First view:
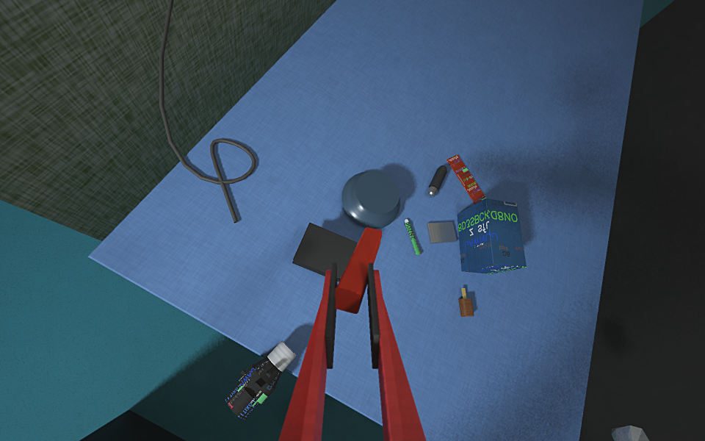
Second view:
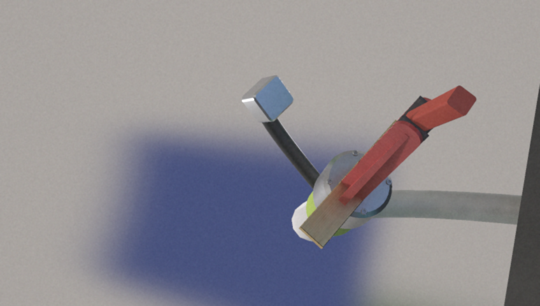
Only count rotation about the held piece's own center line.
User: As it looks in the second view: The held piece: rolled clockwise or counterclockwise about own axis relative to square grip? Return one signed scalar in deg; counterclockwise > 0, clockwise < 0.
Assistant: +8
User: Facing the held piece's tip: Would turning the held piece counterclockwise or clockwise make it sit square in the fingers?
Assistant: clockwise
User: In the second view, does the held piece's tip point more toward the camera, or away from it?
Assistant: toward
